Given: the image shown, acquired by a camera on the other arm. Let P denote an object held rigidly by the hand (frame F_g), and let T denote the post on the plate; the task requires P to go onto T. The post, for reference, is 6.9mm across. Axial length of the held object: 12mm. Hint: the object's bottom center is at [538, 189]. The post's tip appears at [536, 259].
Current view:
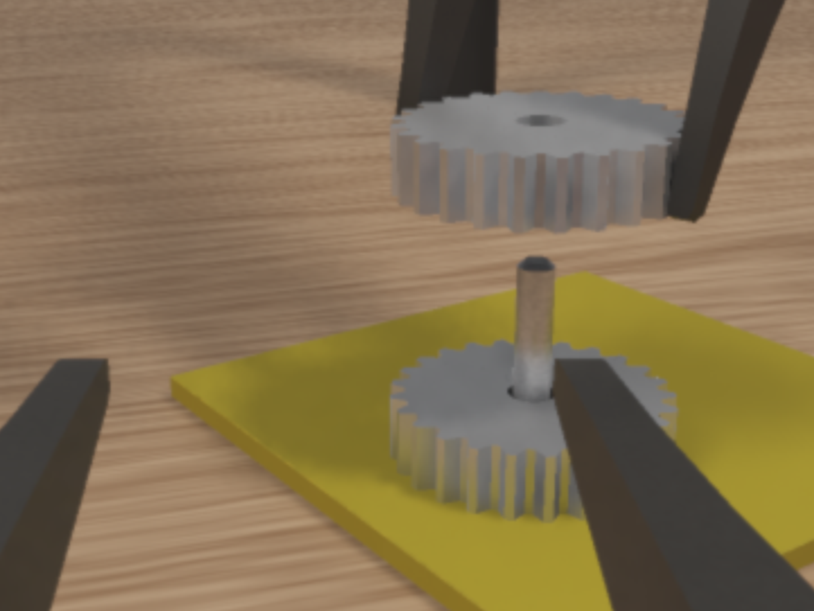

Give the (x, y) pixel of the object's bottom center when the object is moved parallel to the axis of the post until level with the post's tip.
[536, 255]

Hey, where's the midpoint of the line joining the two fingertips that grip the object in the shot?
[533, 192]

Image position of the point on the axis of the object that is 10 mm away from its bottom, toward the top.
[540, 134]

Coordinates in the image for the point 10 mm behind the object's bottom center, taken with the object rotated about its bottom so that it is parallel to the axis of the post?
[541, 133]

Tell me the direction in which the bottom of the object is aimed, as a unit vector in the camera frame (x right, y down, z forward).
[0.03, 0.94, 0.34]

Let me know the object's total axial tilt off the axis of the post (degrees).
0.7°
